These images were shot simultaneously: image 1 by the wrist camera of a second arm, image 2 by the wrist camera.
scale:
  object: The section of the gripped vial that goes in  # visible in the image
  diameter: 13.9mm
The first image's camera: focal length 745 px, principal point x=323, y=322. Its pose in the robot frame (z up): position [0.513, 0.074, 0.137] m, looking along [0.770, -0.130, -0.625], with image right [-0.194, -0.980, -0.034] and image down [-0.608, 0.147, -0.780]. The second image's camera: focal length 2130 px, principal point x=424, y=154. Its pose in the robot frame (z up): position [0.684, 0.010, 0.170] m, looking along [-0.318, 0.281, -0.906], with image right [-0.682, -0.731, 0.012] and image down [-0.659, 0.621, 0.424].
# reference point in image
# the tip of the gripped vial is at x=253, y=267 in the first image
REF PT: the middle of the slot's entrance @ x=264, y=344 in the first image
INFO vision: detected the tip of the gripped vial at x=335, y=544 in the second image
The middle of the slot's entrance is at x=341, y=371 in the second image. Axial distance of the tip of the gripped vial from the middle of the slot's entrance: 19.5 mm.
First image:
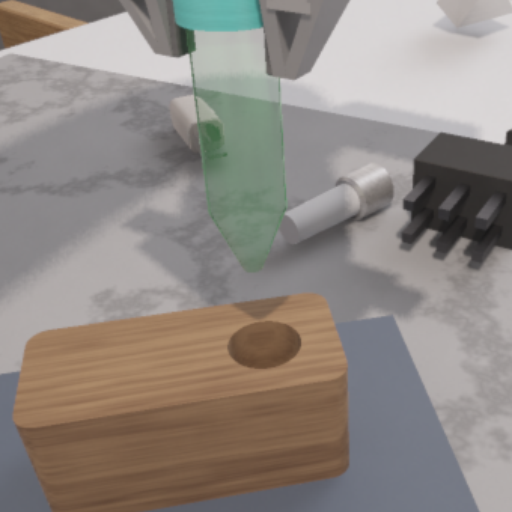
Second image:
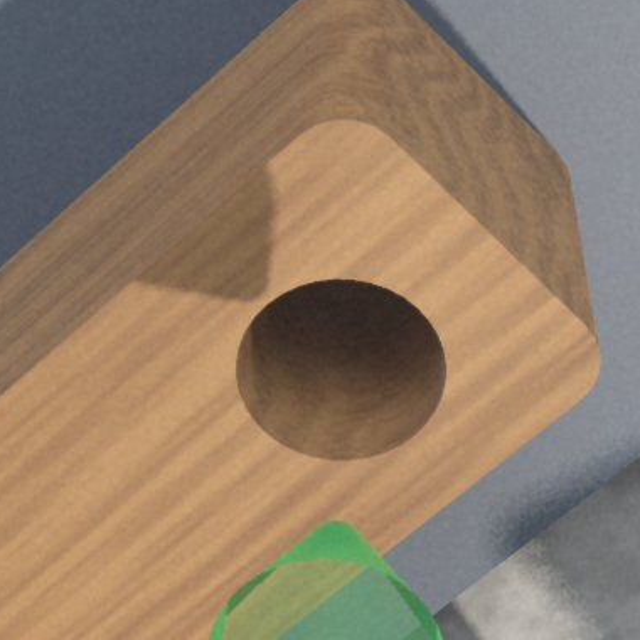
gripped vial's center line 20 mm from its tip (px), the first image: x=244, y=167
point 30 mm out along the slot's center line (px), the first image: x=250, y=216
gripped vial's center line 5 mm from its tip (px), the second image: x=331, y=588
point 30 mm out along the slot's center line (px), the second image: x=329, y=634
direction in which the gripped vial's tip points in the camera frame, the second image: [0.01, -0.37, 0.93]
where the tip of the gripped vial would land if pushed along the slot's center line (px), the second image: x=342, y=384
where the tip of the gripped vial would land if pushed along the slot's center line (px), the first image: x=261, y=347

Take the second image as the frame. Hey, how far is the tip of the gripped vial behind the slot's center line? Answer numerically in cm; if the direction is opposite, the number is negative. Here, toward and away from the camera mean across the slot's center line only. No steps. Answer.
0.1

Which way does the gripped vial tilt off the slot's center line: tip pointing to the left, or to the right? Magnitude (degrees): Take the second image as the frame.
1° right

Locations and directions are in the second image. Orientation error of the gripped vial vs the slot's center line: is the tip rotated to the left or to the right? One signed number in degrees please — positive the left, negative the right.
-1

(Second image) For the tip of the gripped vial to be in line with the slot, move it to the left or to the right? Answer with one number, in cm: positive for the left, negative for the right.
0.0

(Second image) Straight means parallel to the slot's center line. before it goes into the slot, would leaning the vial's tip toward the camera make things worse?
no
